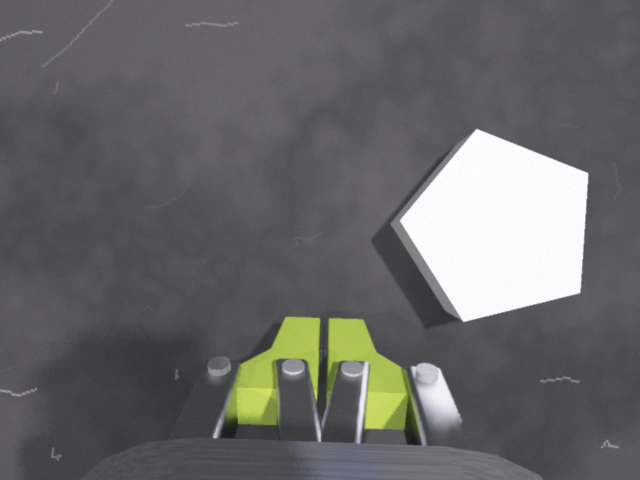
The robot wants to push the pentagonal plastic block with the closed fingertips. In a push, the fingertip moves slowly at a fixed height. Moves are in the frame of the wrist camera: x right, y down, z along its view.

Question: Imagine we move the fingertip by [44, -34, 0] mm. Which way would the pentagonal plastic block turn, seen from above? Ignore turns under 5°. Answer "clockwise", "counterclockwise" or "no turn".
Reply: clockwise

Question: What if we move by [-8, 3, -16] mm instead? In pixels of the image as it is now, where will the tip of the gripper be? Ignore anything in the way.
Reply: [287, 362]
